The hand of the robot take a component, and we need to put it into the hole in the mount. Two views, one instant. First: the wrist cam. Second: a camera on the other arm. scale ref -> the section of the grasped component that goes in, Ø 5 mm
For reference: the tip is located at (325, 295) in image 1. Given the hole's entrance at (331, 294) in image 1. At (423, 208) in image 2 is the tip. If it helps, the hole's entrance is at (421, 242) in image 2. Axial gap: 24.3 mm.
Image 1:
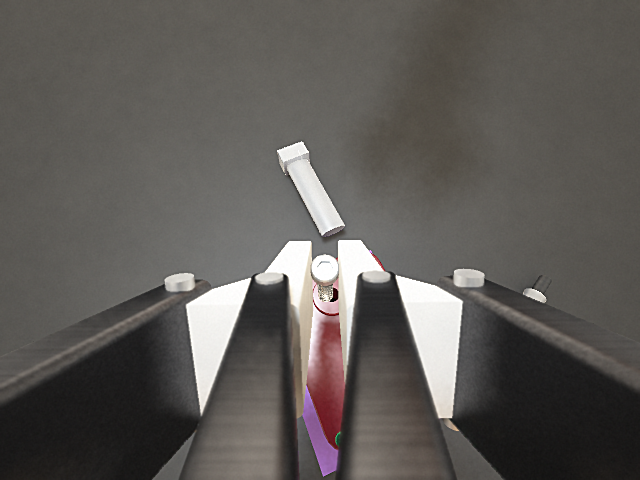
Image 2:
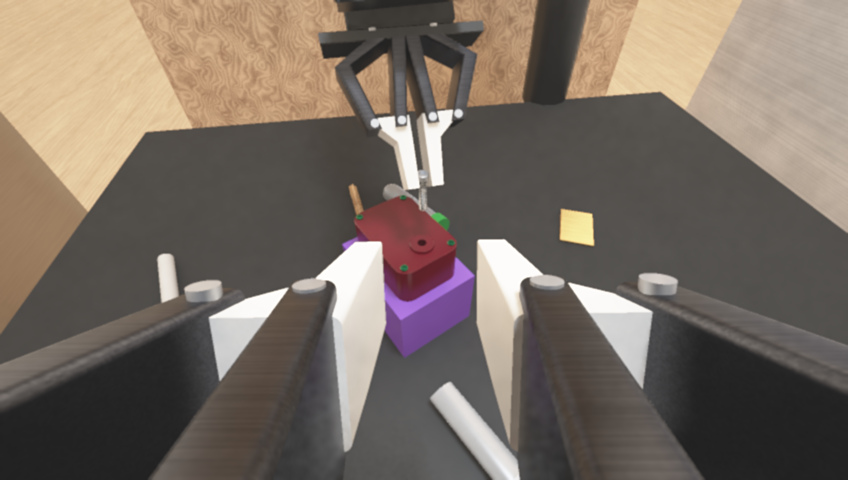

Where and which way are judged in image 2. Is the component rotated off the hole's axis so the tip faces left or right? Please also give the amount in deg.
0.0°
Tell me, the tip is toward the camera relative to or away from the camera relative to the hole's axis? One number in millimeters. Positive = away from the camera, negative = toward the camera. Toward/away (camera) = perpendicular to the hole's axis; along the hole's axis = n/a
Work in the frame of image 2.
7.3
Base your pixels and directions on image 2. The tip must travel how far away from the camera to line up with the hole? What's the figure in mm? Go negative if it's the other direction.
-7.3
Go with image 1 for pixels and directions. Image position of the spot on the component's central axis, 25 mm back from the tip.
(324, 270)
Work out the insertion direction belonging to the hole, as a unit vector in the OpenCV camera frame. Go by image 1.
[0.02, 0.42, 0.91]
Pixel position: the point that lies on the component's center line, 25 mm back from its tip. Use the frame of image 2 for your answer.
(422, 176)
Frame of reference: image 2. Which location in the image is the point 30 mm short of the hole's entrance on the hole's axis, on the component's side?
(421, 209)
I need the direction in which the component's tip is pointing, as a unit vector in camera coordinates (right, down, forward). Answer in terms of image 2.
[0.01, 0.69, 0.72]
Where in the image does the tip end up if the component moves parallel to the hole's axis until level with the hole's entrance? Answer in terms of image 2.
(423, 235)
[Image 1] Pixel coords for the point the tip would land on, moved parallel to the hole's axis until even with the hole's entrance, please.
(325, 311)
